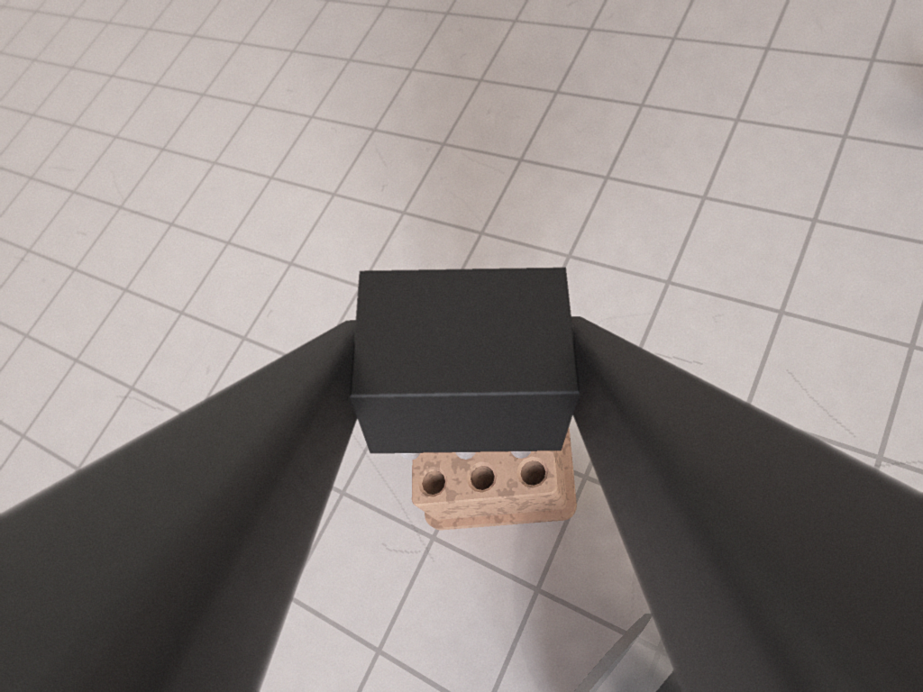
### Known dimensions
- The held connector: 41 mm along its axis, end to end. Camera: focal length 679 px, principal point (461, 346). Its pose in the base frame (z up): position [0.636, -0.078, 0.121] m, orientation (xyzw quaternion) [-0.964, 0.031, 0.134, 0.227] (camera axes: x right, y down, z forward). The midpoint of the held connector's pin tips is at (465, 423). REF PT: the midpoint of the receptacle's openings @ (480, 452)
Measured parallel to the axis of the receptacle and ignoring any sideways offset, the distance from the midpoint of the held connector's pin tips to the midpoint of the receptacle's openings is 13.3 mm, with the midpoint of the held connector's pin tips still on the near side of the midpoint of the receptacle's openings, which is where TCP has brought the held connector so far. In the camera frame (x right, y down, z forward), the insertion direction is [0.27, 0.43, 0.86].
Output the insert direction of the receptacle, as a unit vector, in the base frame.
[0.00, 0.00, -1.00]
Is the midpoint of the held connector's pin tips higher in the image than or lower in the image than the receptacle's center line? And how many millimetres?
2.6 mm higher
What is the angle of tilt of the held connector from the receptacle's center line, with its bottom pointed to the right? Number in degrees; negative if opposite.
-15
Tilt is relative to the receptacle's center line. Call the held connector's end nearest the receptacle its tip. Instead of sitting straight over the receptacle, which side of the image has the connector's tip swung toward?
Left
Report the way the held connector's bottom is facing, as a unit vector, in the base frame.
[-0.26, -0.05, -0.96]
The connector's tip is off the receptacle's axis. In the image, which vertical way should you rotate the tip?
Up
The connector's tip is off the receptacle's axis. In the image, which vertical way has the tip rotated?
Down
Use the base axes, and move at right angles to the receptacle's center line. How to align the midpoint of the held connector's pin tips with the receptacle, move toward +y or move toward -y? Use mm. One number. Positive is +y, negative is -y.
-2.6
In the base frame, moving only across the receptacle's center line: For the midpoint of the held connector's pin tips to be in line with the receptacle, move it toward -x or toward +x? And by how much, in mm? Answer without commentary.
0.2 mm +x
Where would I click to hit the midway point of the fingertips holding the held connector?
(463, 351)
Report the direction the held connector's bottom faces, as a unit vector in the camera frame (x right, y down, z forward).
[0.01, 0.49, 0.87]
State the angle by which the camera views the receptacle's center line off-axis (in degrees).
22
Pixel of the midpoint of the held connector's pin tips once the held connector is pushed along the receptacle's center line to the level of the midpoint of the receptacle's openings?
(480, 442)
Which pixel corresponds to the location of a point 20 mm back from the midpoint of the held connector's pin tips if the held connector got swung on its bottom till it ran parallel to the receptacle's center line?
(437, 389)
